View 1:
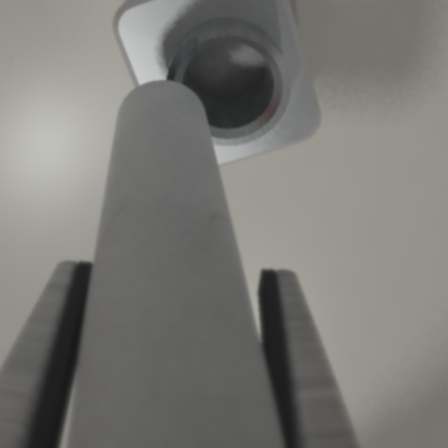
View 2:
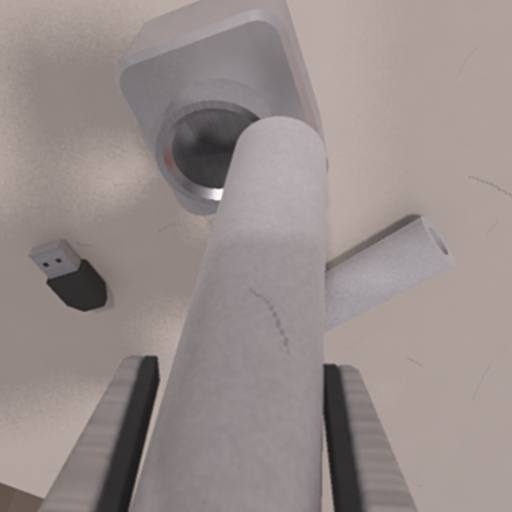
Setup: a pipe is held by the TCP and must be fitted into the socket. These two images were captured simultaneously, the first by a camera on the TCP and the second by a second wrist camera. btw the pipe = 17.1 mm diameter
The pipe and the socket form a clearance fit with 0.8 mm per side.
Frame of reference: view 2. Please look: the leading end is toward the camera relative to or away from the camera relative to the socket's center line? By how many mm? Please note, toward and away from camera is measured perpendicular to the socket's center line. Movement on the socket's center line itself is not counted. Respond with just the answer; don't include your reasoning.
toward, 5 mm
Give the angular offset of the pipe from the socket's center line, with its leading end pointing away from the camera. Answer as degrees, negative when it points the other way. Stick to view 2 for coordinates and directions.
-1
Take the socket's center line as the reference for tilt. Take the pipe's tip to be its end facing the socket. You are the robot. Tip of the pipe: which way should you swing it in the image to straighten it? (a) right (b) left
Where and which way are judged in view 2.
b
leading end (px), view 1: (161, 122)
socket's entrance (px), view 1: (228, 89)
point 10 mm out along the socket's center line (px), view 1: (230, 107)
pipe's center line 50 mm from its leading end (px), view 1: (168, 301)
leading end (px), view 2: (279, 157)
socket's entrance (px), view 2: (215, 156)
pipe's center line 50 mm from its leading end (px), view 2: (243, 401)
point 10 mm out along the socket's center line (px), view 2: (211, 184)
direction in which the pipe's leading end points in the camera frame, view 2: [0.15, -0.61, 0.78]
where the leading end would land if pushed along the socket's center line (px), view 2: (279, 138)
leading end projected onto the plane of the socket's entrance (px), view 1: (164, 108)
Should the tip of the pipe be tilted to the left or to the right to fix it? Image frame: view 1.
The tip should be tilted to the right.
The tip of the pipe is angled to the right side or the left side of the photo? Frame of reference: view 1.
It is angled to the left side.
